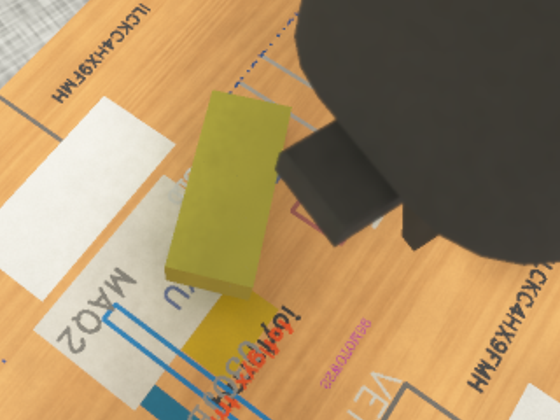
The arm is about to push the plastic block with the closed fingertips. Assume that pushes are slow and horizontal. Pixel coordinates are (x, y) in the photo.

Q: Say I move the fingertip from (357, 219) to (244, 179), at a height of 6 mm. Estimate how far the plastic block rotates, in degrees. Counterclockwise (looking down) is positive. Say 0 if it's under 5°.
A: 16
